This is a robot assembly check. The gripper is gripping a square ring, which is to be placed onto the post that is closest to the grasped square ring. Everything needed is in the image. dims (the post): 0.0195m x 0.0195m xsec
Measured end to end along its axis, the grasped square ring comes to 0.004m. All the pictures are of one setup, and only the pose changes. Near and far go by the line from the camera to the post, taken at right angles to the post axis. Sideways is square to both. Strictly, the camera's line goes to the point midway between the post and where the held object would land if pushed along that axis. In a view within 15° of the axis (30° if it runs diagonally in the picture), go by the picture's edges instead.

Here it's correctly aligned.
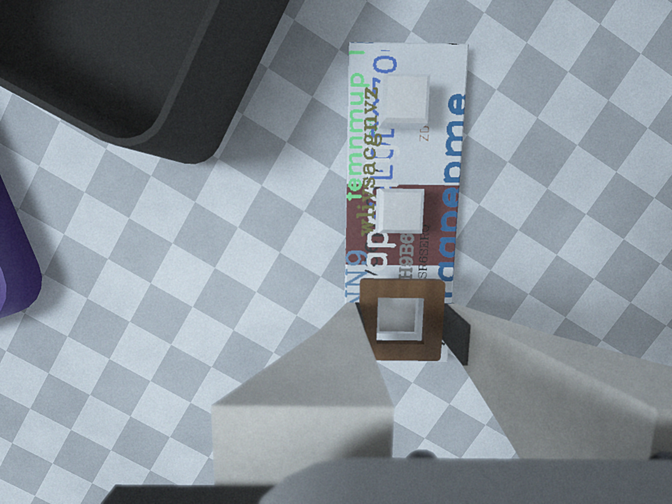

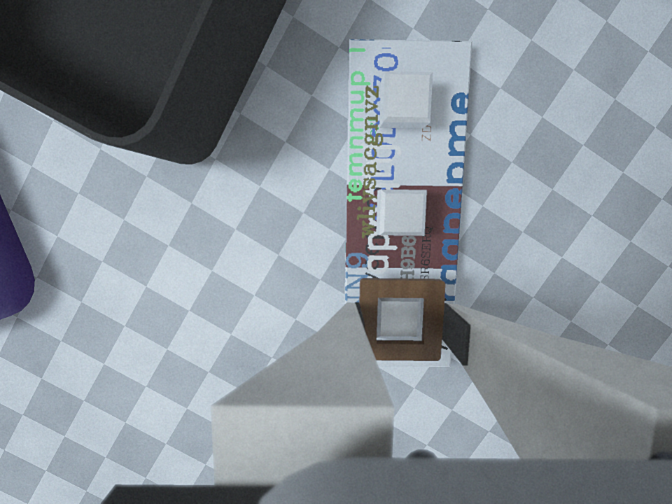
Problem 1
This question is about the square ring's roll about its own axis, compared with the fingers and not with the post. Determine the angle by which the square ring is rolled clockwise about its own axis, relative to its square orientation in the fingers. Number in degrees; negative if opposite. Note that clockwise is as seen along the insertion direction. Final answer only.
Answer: 0

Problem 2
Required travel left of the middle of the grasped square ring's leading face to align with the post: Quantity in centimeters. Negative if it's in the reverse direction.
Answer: 0.03

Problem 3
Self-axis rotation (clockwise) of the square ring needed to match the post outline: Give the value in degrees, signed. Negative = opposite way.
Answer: 0

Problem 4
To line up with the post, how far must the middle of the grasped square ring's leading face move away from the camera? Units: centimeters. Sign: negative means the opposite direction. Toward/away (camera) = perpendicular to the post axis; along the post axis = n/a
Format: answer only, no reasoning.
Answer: 0.05

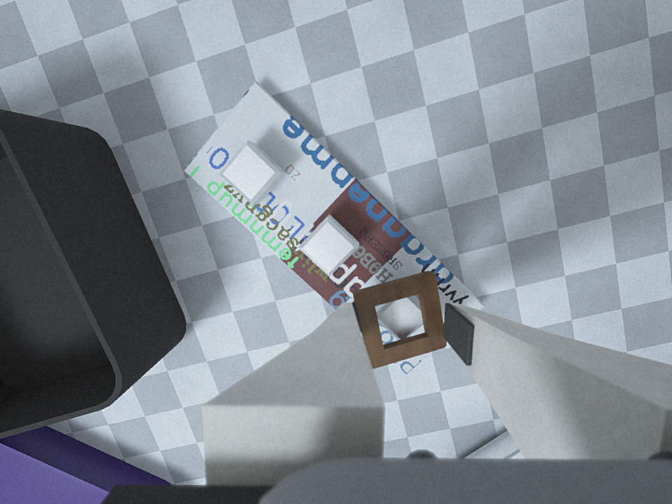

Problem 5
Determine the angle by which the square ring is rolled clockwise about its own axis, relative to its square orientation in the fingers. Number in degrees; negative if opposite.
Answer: -13

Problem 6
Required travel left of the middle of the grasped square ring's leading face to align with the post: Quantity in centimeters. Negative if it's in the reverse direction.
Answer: -0.15

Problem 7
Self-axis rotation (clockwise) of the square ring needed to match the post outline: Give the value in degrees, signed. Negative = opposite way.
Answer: -34

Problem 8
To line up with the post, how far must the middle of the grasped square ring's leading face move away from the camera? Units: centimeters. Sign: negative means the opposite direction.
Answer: 0.25

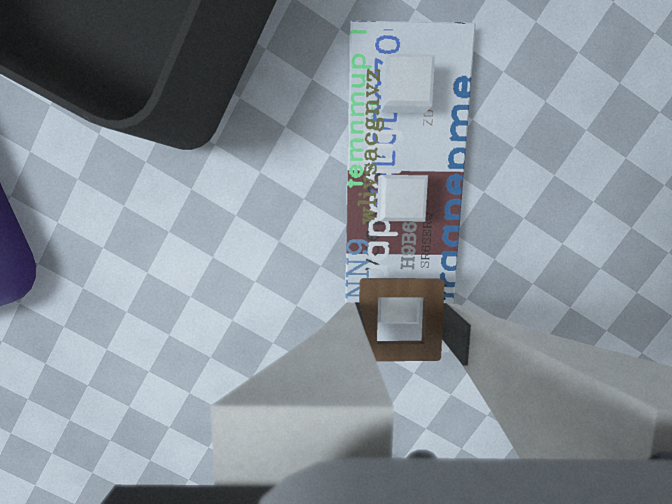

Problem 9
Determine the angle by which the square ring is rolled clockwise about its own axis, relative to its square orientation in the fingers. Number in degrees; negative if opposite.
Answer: 0

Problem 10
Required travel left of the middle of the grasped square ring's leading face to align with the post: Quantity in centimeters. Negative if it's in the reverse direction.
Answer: -0.30

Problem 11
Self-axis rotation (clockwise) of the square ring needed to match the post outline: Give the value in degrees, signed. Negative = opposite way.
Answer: 0

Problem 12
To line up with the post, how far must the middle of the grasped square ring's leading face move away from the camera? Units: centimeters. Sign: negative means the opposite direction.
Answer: -0.46

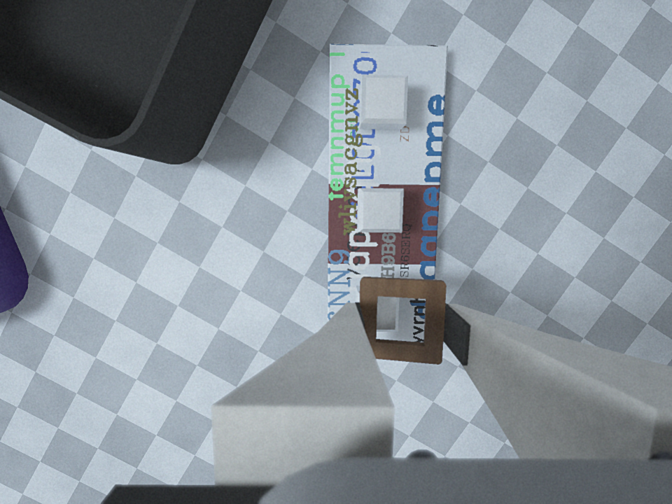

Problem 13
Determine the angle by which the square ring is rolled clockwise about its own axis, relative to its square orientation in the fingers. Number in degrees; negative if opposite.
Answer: 0

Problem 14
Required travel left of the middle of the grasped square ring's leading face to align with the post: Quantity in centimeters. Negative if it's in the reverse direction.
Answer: 0.79

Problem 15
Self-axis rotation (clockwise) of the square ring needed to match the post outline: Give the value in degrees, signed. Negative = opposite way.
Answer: 0

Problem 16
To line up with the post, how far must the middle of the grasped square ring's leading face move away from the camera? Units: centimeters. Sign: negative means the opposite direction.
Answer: -0.43

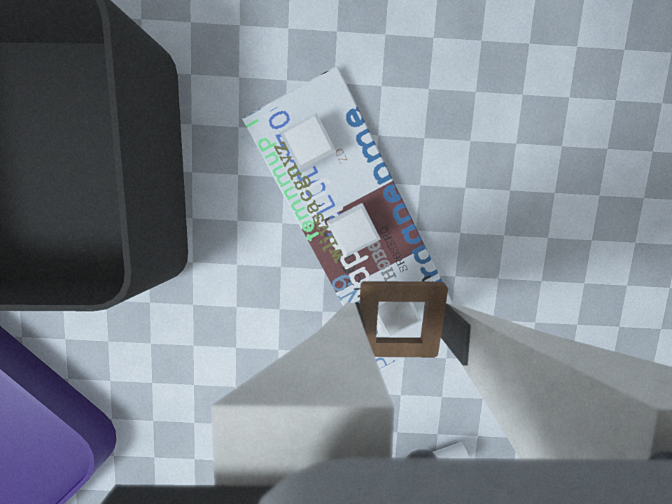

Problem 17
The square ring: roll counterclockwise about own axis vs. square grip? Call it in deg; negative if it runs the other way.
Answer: 0

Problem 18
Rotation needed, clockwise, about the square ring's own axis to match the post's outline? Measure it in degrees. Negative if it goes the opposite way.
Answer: -28

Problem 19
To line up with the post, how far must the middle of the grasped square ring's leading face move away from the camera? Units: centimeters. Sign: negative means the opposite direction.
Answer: 0.52

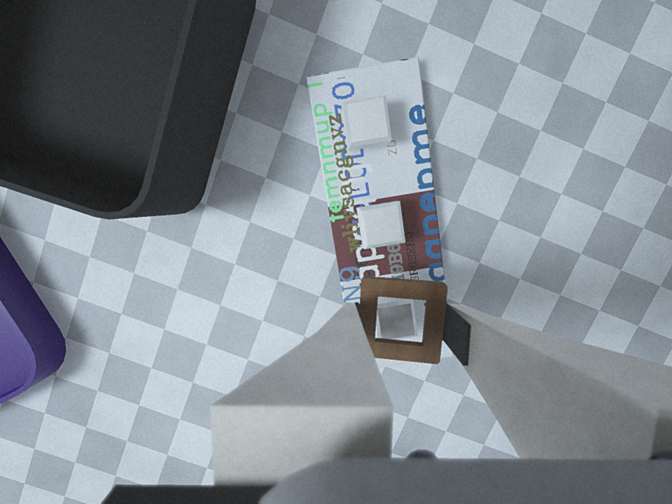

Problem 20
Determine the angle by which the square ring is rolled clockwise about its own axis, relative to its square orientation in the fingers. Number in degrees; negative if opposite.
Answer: 2

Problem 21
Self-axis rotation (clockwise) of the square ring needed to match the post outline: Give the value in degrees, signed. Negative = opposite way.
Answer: -12

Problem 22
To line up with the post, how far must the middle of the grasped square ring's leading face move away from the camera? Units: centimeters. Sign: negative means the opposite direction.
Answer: 0.57

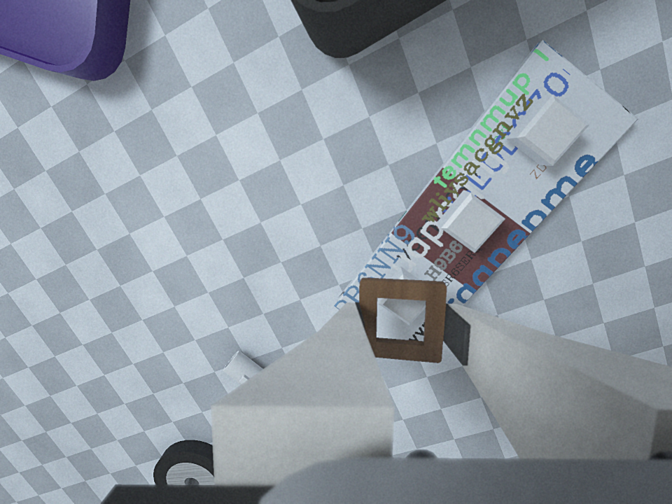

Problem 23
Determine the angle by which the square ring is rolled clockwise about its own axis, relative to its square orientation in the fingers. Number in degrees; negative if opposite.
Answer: -1

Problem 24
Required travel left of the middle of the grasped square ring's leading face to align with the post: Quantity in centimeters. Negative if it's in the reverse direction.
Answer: -0.43

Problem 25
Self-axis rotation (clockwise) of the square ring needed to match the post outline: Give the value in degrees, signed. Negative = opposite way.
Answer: 36

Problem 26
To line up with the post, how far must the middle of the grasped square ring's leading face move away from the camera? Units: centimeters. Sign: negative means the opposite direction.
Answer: -0.05
